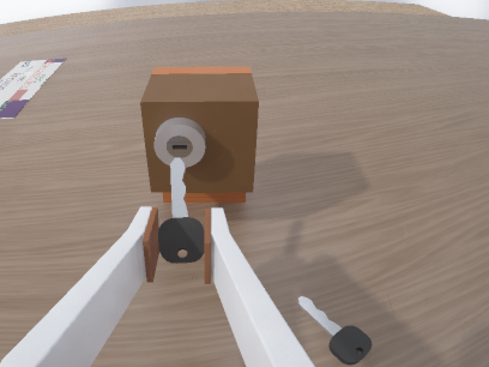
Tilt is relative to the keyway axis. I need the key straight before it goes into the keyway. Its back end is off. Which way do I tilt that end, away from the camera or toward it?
Toward the camera.
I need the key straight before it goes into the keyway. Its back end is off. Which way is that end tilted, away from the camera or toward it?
Away from the camera.
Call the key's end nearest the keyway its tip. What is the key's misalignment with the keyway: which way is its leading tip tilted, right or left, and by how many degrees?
Left, 9 degrees
